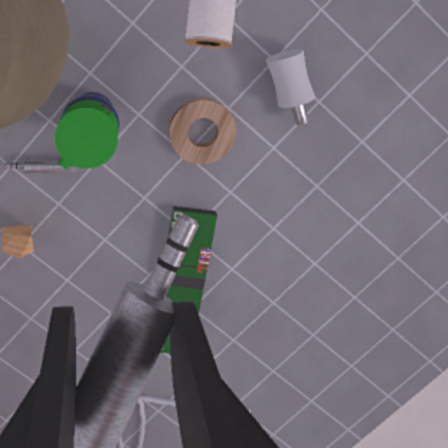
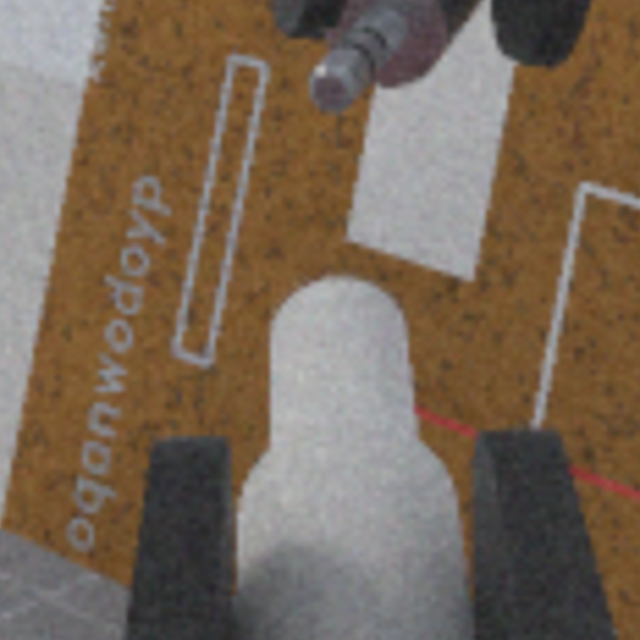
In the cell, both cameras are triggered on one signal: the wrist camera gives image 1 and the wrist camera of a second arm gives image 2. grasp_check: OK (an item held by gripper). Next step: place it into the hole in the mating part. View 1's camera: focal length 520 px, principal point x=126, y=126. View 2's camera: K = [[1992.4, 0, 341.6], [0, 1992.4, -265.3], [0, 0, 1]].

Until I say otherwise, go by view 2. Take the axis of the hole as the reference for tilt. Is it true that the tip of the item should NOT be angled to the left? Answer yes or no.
yes

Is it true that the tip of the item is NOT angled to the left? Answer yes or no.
no

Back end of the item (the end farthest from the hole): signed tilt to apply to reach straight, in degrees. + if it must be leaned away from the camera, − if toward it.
-5°

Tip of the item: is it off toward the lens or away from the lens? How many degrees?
Toward the lens, 5°

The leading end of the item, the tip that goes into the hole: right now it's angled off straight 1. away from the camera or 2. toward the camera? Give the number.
2

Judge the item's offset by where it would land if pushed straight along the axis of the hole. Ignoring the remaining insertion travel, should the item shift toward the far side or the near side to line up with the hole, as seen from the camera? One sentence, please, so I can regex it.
It should shift toward the far side.

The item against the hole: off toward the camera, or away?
toward the camera
